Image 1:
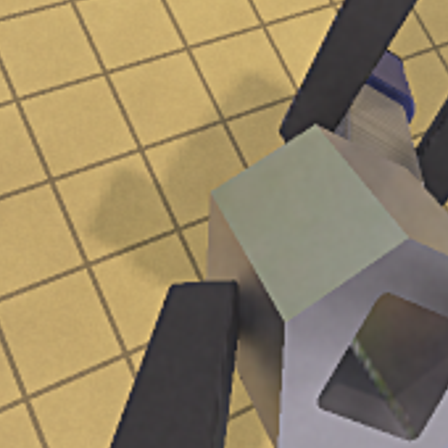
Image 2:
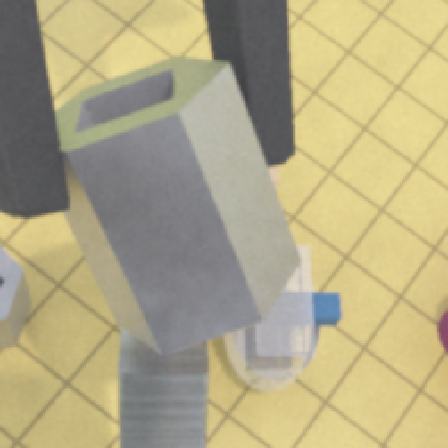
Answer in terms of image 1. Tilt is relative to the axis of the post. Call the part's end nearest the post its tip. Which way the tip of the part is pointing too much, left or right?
It points too much to the left.

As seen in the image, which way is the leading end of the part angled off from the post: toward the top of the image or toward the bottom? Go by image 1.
top

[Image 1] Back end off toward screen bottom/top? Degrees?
Toward screen bottom, 12°

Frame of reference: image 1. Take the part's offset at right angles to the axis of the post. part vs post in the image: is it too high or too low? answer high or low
high

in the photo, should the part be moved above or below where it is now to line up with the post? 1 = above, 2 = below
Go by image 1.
2

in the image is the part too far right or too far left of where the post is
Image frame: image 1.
too far left

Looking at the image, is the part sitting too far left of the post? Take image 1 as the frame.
Yes
